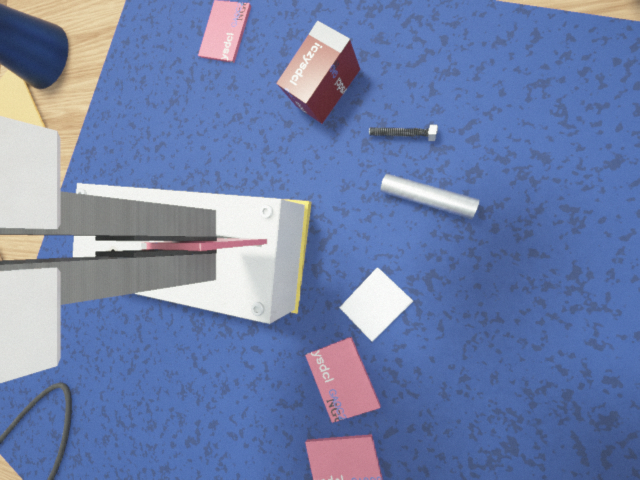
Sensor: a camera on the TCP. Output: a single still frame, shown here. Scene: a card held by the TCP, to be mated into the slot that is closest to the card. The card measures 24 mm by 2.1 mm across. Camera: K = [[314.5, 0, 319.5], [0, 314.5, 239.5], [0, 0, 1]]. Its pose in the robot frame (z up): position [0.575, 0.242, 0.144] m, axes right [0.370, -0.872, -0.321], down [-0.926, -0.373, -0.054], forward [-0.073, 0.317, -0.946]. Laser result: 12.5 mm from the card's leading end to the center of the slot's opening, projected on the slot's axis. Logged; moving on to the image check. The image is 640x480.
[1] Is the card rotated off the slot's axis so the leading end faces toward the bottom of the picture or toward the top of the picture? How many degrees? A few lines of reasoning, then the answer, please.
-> Leading end at [241, 241]
30 mm back along its center line: [174, 246]
If it were straight, that would be at [182, 243]
The difference has a component of 2.0 px toward the bottom of the picture
At about 3.45 px/mm, that's 2.0 / 3.45 = 0.6 mm
Its back end leans asin(0.6 / 30) = 1° that way, so its leading end points toward the top of the picture
=> Up, 1 deg

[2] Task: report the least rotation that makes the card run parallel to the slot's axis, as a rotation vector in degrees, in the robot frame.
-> [5, 3, 0]

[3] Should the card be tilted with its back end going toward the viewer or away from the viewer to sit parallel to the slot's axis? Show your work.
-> If it were straight, the card would be seen about 33° from end-on
It's seen about 39° from end-on
Its back end leans 39 - 33 = 6° away from the viewer, so its leading end points toward the viewer
=> Toward

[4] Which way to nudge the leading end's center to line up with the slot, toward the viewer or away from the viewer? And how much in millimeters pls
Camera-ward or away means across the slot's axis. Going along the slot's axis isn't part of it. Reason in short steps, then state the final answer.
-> Leading end at [241, 241], slot at [235, 241]
Gap along the axis ≈ 12.5 mm
Pushed straight in, it lands at [258, 240]
Its miss has a component of 22.3 px toward the viewer
Scale that way ≈ 2.06 px/mm
Offset = 22.3 / 2.06 = 10.8 mm
=> Away, 10.8 mm

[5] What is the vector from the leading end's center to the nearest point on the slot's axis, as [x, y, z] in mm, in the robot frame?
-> [-4.2, 10.0, -0.1]

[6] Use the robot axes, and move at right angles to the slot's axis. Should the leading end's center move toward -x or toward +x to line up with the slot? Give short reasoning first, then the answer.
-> Move toward the bottom of the picture ≈ -0.2 mm, along [-0.91, -0.41, -0.07]
Move away from the viewer ≈ 10.8 mm, along [-0.41, 0.91, -0.01]
x: -0.2 × -0.91 + 10.8 × -0.41 = -4.2 mm
=> -x

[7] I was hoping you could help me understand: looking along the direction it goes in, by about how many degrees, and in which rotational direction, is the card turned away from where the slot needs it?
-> 6° counterclockwise

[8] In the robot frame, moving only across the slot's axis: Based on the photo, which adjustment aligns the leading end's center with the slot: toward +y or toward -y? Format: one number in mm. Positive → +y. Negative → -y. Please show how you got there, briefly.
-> Move toward the bottom of the picture ≈ -0.2 mm, along [-0.91, -0.41, -0.07]
Move away from the viewer ≈ 10.8 mm, along [-0.41, 0.91, -0.01]
y: -0.2 × -0.41 + 10.8 × 0.91 = 9.9 mm
=> 9.9

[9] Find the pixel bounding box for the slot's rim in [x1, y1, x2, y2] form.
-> [211, 234, 261, 247]

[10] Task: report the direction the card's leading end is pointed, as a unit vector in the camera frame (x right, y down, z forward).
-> [0.42, -0.04, 0.91]

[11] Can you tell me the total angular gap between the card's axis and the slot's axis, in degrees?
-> 6 deg
